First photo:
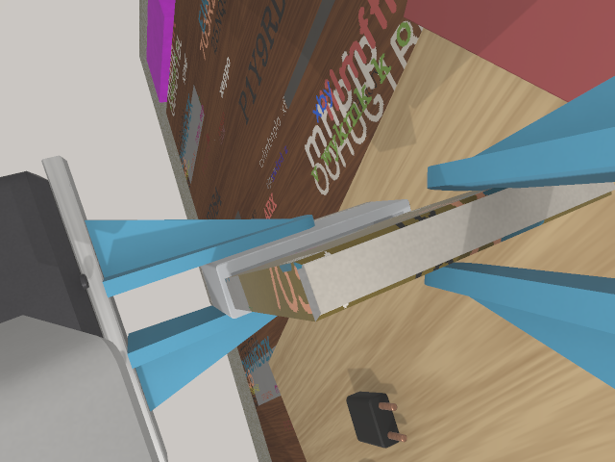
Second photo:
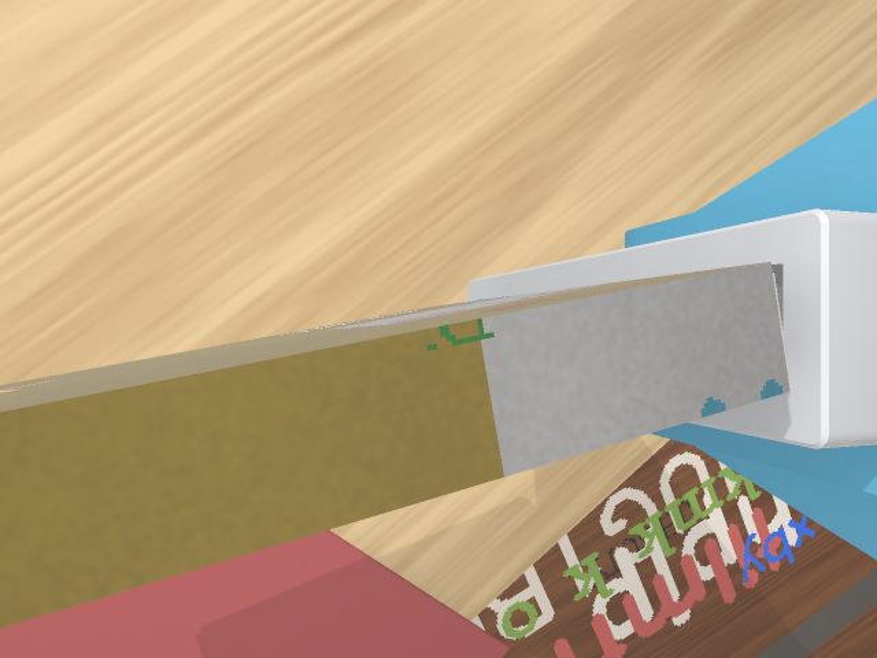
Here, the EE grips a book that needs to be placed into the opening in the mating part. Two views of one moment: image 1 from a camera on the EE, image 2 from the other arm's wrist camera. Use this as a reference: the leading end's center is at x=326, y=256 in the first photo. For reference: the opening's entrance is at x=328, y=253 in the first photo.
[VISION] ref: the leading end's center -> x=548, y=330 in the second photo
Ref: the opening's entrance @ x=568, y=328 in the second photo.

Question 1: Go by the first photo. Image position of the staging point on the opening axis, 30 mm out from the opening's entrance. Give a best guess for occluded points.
x=373, y=259
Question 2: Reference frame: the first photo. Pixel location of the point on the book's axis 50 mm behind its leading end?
x=394, y=241
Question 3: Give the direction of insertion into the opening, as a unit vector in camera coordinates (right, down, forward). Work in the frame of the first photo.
[-0.44, -0.02, 0.90]
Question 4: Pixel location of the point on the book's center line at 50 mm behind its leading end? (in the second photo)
x=152, y=414
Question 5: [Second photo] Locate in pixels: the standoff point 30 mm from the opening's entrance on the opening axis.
x=360, y=328
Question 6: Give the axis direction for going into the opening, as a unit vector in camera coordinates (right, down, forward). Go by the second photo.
[0.95, 0.00, 0.30]
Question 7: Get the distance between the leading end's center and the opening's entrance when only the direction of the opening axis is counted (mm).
5.0 mm
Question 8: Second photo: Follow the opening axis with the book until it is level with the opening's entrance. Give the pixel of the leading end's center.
x=581, y=330
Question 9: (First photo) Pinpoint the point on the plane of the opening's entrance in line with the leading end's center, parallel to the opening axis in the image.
x=320, y=256
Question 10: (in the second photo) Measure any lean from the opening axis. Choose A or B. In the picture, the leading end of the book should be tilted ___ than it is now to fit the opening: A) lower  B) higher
A
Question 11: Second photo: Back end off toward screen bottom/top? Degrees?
Toward screen bottom, 10.3°
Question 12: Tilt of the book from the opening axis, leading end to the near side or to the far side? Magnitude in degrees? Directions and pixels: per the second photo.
far side, 4.5 deg
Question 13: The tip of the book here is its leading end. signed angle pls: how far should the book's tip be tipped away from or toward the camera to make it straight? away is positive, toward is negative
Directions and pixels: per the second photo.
-4.5°
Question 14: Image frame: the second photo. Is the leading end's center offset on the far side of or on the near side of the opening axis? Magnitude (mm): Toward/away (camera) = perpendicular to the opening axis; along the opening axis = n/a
near side, 3.5 mm
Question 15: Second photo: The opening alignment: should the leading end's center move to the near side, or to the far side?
far side
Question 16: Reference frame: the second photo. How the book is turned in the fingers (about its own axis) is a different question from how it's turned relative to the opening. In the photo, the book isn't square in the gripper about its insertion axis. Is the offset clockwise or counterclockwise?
Counterclockwise
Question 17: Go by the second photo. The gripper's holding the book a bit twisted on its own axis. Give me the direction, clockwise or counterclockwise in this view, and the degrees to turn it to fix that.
Clockwise, 19.1°
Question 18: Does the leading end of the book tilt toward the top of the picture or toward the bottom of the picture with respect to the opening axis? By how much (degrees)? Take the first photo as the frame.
down, 7.4 deg
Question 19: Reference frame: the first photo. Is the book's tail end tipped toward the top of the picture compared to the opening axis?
yes
